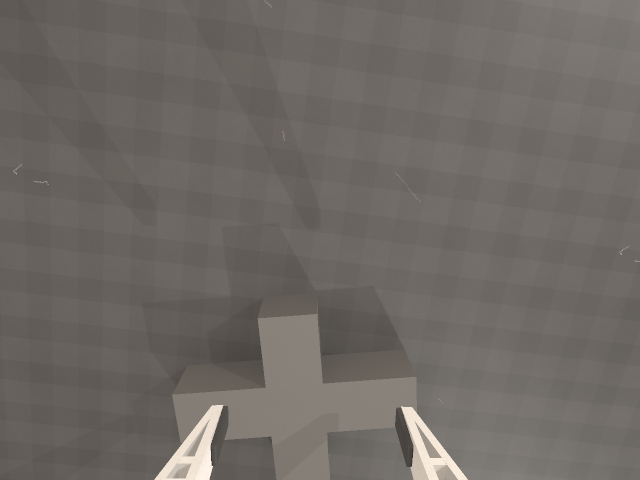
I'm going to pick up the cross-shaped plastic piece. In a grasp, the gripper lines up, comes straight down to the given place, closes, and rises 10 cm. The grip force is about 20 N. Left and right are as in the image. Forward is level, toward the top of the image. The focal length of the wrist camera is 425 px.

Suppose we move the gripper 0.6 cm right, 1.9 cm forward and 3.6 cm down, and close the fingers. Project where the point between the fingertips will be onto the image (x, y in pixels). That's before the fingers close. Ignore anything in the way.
(325, 324)

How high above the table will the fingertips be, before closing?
1.0 cm

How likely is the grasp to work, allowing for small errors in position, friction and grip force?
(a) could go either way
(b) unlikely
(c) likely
c
